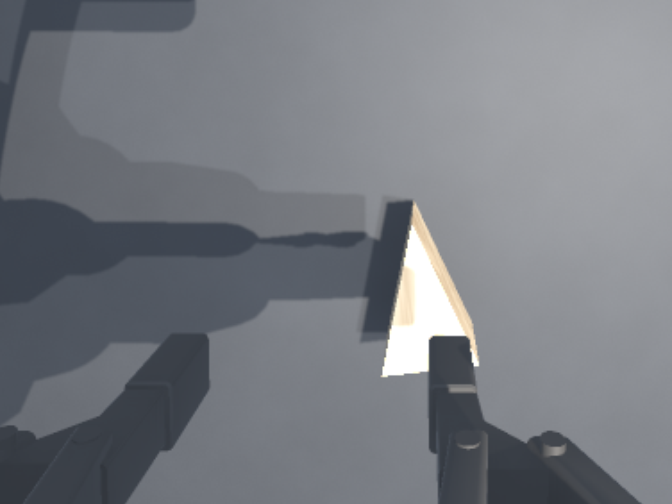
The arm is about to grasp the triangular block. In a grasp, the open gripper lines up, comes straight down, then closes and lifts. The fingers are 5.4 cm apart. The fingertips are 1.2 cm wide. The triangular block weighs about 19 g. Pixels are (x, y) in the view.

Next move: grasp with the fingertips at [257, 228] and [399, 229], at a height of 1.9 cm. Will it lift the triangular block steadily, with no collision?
No
